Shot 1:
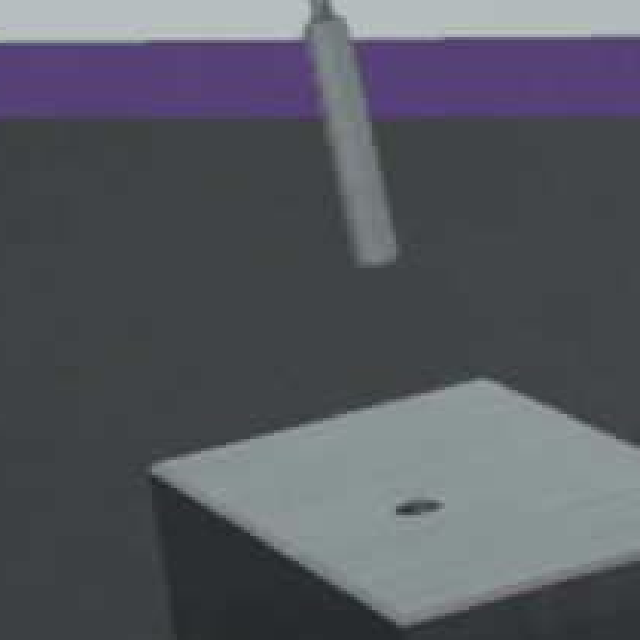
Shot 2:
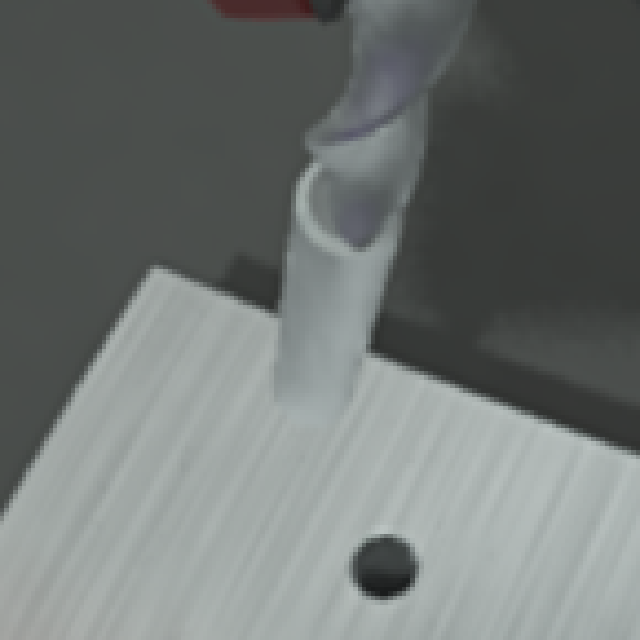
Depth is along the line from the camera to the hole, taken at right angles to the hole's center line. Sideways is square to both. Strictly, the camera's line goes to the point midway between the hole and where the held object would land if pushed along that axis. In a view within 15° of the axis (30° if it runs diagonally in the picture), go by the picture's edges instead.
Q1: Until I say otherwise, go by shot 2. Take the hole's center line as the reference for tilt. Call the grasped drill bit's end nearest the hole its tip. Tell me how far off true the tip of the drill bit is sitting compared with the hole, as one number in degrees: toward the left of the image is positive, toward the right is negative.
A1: 9.9°
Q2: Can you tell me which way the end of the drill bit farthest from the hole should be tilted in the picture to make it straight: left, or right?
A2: Left
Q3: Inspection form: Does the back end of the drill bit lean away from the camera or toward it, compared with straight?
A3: The back end leans 16.4° toward the camera.
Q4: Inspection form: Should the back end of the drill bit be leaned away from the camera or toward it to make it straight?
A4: The back end should be leaned 16.4° away from the camera.
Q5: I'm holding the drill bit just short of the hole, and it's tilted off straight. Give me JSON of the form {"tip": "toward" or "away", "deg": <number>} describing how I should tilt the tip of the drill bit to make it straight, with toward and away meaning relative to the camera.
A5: {"tip": "toward", "deg": 16.4}
